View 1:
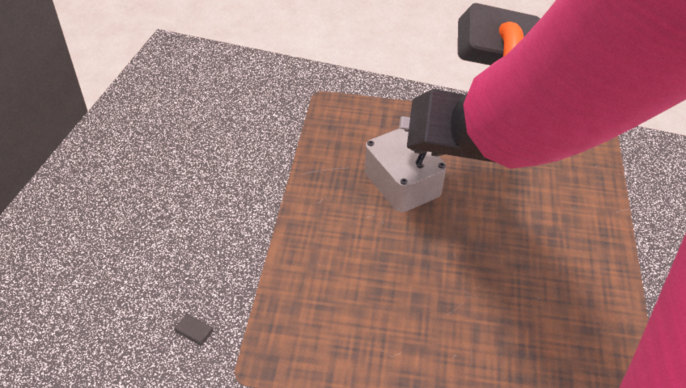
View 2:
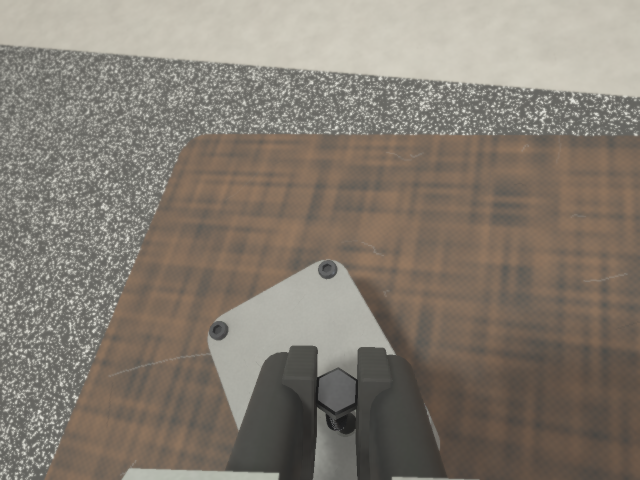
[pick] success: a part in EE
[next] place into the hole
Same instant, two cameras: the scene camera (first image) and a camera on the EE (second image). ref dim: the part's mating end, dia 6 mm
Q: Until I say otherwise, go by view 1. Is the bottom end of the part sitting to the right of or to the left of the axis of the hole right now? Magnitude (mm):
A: Left, 2.0 mm
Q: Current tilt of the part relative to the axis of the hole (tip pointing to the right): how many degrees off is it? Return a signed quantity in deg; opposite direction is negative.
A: -14
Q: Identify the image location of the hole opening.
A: [420, 165]
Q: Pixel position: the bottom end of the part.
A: [418, 163]
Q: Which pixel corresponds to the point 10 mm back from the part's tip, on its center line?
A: [421, 155]
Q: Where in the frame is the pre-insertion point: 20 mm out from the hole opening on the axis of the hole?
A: [422, 149]
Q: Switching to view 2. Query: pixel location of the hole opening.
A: [345, 422]
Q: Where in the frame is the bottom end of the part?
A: [336, 420]
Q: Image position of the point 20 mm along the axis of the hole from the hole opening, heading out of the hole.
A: [328, 407]
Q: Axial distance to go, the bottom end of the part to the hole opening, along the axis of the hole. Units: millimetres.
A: 2.8 mm
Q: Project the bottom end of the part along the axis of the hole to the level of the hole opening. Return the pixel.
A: [338, 422]
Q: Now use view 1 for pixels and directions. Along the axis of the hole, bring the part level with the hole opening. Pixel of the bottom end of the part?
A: [417, 165]
